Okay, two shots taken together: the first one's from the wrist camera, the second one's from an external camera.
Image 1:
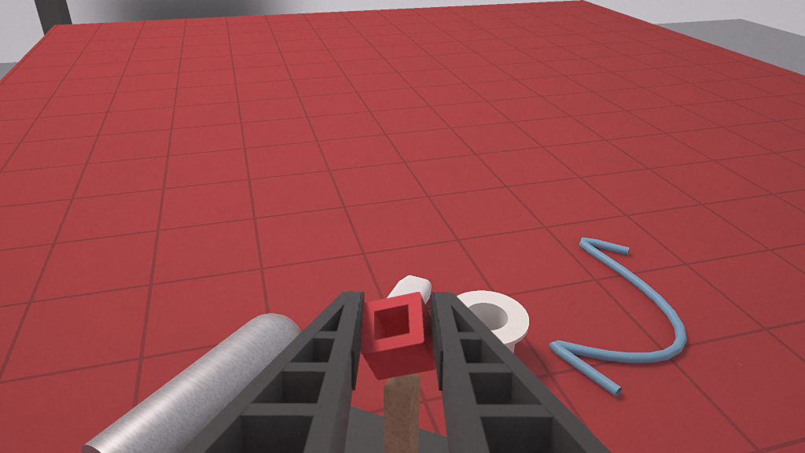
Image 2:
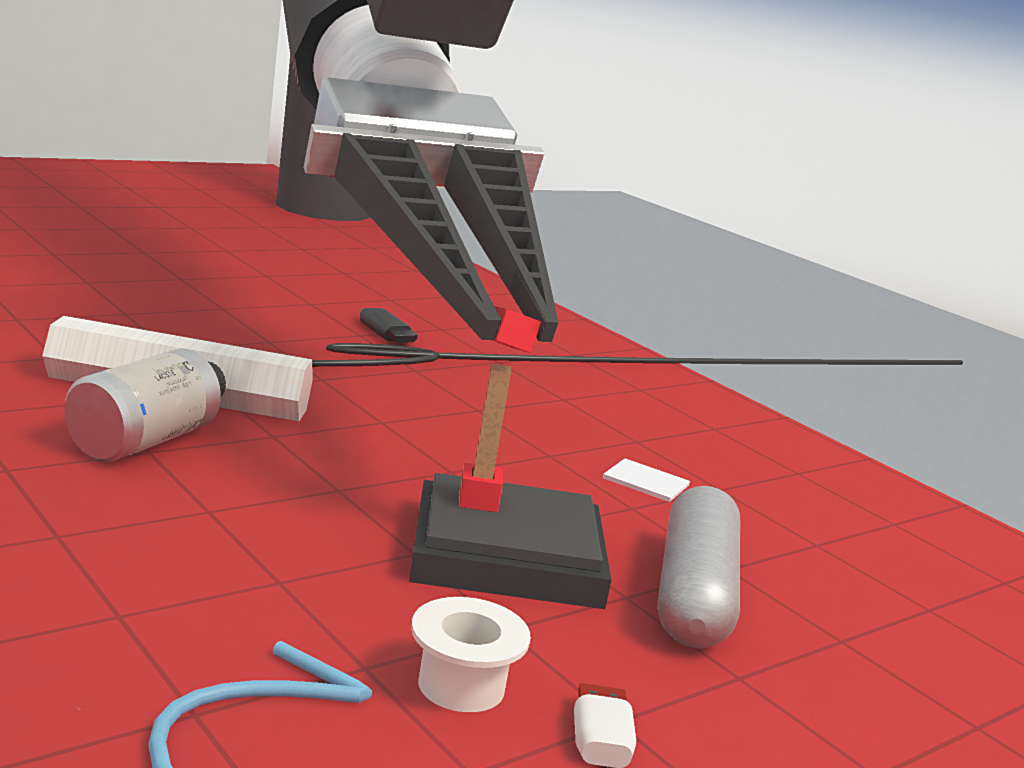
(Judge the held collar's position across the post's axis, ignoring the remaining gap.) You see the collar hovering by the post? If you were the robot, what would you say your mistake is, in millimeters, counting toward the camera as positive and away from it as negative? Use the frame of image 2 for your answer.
+1 mm
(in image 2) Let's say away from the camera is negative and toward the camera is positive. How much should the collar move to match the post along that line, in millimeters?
-1 mm
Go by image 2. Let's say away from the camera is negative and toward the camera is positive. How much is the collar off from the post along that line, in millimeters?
+1 mm
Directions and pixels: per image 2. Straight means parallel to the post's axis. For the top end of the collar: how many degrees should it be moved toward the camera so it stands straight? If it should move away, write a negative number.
+19°
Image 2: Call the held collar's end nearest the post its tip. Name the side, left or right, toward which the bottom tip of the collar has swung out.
left
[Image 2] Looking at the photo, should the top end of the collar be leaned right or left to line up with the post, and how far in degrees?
Left, 9°
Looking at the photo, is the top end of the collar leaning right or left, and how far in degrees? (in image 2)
Right, 9°
